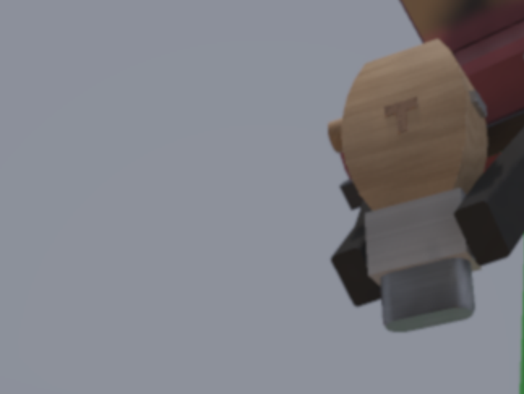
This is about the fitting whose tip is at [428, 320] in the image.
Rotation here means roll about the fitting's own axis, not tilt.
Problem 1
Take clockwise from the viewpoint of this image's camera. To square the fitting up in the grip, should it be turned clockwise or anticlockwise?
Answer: anticlockwise

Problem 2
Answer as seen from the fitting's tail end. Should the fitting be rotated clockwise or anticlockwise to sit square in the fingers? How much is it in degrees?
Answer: 9 deg clockwise
